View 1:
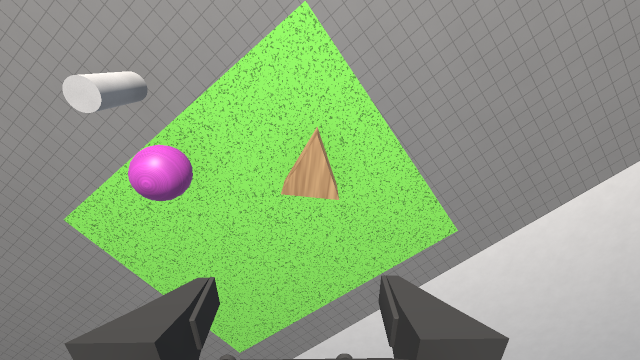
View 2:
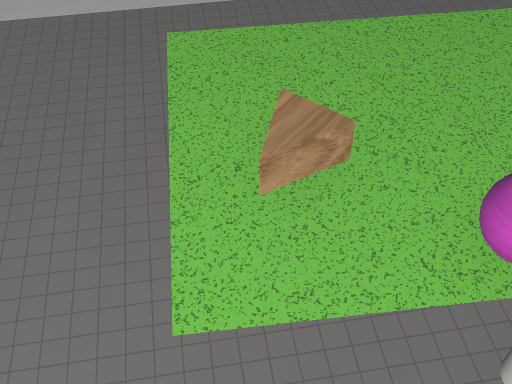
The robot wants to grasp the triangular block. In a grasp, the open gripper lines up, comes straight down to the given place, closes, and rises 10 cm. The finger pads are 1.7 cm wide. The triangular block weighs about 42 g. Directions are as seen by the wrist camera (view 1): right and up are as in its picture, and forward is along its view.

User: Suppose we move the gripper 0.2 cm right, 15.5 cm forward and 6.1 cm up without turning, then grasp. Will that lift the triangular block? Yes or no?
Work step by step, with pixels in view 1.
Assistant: Open fingertips: [275, 172] and [349, 171]
Their height above the table: 2.3 cm
Way in: clear.
The fingers overlap it by 1.2 cm from their tips.
Width at the pads: 4.7 cm
Once gripped, the pads press on it about 25° from head-on.
Weight: about 42 g
Center of mass: [312, 171], 0.2 cm horizontally from the middle of where it's gripped
The pads can hold that.
Answer: Yes

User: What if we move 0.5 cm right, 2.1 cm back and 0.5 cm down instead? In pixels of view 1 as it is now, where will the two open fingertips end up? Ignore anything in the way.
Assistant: [211, 323] and [403, 321]

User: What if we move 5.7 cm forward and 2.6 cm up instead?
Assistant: [248, 218] and [361, 217]

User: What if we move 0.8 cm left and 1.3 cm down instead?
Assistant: [202, 318] and [363, 316]
